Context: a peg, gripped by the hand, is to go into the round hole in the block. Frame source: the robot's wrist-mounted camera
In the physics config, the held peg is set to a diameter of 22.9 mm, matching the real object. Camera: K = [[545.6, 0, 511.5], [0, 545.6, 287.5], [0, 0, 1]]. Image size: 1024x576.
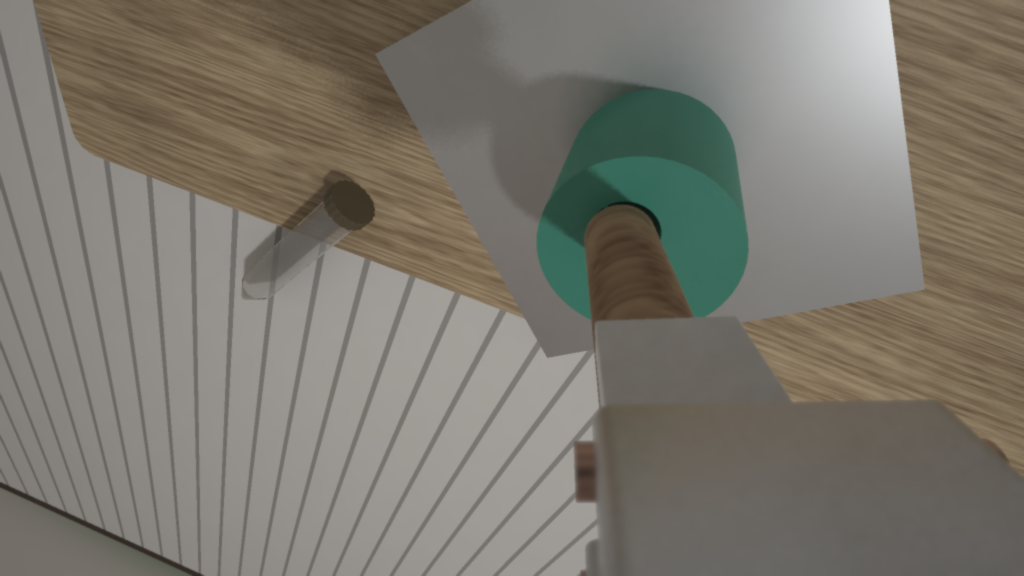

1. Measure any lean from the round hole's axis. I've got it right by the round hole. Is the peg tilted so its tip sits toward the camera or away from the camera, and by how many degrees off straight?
Tip away from the camera, 12.1°

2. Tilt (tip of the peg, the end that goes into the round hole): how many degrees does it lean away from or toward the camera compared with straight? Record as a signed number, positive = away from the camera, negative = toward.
12.1°

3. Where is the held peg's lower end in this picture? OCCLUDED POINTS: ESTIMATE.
(619, 238)

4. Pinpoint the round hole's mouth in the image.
(625, 232)

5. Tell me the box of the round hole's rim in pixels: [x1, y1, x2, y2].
[590, 201, 661, 261]

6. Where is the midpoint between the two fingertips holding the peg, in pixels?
(661, 420)

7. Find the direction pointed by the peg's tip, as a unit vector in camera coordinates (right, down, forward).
[0.09, -0.43, 0.90]

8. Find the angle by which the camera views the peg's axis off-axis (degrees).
21.4

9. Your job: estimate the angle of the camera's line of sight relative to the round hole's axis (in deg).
30.9

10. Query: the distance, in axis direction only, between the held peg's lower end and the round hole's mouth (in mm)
4.1

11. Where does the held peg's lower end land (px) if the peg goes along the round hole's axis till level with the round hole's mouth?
(621, 232)

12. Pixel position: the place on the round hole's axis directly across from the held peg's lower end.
(623, 239)

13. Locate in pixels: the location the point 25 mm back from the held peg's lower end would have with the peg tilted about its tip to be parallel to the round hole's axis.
(610, 283)
